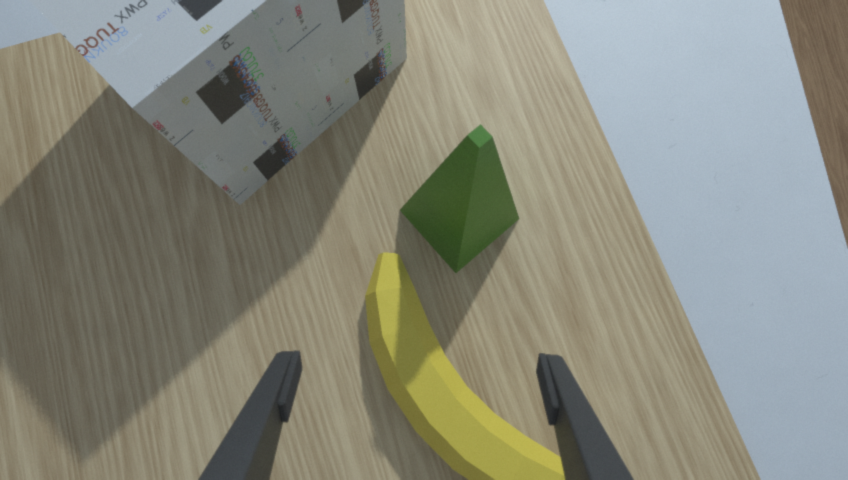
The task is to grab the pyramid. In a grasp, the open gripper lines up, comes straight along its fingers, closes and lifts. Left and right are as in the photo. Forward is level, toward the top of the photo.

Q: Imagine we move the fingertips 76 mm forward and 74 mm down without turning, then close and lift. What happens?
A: A finger hits the pyramid on the way in.

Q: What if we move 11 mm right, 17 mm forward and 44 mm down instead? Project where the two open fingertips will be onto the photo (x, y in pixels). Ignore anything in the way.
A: (358, 314) and (537, 316)

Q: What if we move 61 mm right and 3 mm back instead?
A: (517, 369) and (752, 372)

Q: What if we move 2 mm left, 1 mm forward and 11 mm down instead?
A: (302, 355) and (522, 358)

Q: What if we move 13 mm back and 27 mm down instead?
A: (317, 402) and (521, 404)

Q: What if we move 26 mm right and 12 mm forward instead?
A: (394, 316) and (624, 318)

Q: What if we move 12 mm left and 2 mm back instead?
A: (257, 367) and (493, 369)

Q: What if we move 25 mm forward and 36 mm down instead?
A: (327, 289) and (511, 291)
